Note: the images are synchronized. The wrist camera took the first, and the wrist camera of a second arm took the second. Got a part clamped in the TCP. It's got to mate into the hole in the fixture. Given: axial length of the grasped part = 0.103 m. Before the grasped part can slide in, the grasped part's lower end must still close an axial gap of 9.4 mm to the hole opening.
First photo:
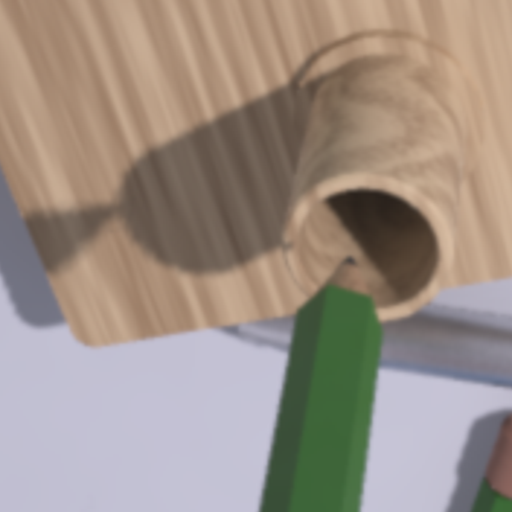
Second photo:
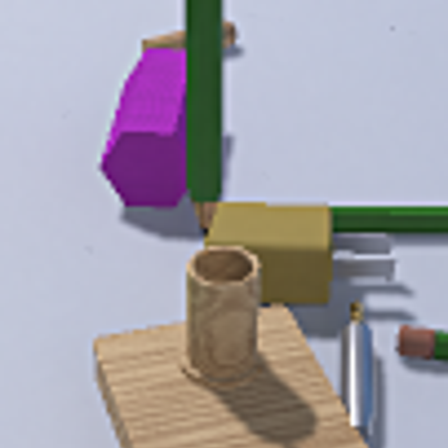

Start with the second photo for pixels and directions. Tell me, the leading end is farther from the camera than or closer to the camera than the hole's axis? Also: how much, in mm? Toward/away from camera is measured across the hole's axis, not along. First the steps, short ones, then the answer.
The second photo: leading end at (205, 235), hole at (223, 265)
The first photo: leading end at (349, 259), hole at (367, 251)
Let g be the gap along the axis, d the offset away from the second photo's camera, and s the offset to the right in the second photo
s ≈ -4.4 mm
In the second photo it looks 7.0 mm out along the axis: 0.81 g + 0.58 d = 7.0
In the first photo it looks -1.6 mm across the axis (right is positive): 0.99 d + 0.11 s = -1.6
Solving: g = 9.4 mm, d = -1.1 mm
So: Closer, 1.1 mm
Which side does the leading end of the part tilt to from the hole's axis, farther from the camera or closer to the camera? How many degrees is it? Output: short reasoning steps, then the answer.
If it were straight, the part would be seen about 56° from end-on
It's seen about 57° from end-on
Its rear end leans 57 - 56 = 1° farther from the camera, so its leading end points closer to the camera
So: Closer, 1°
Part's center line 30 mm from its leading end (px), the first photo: (322, 431)
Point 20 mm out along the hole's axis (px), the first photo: (349, 356)
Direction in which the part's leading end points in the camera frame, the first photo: [-0.04, -0.61, 0.79]
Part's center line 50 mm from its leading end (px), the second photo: (204, 39)
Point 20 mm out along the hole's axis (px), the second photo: (224, 195)
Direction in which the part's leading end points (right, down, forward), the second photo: [0.00, 0.76, 0.65]
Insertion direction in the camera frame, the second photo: [-0.01, 0.75, 0.66]
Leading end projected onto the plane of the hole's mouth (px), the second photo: (205, 267)
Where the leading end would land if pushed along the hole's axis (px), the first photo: (358, 213)
